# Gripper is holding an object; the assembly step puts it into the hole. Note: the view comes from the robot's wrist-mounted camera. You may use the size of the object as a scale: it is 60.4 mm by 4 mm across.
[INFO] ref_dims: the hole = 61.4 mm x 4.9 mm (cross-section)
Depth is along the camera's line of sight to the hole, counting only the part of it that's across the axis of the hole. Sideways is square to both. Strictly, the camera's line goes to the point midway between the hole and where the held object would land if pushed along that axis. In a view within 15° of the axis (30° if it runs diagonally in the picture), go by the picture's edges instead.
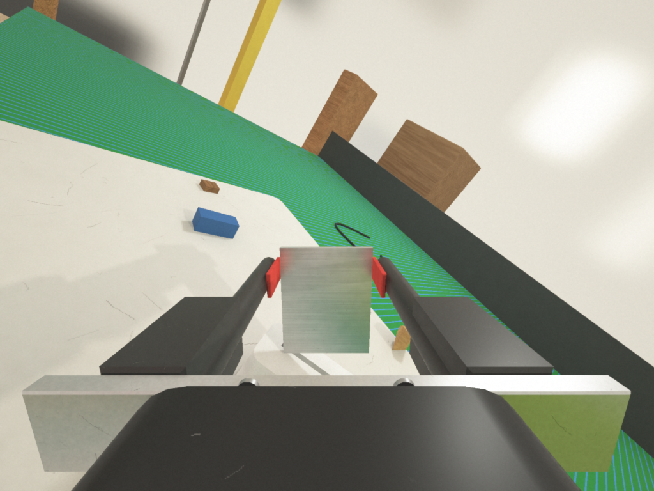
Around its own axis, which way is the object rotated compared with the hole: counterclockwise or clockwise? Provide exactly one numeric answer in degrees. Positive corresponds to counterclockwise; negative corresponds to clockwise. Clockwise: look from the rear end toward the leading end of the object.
12
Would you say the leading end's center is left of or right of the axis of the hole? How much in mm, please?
left, 2.2 mm
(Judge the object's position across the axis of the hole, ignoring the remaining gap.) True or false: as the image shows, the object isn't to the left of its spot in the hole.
False
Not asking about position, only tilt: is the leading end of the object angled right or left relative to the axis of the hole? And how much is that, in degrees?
right, 34 degrees
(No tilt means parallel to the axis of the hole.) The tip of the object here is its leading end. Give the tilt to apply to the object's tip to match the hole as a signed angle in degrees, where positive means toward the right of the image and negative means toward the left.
-34°
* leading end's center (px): (326, 351)
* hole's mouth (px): (316, 368)
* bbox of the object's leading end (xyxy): [283, 350, 369, 353]
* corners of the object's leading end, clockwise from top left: (284, 350), (368, 350), (369, 353), (283, 353)
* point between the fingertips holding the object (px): (326, 266)
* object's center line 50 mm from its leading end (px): (326, 285)
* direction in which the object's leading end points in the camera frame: [0.00, 0.97, 0.22]
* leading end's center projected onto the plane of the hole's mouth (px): (314, 365)
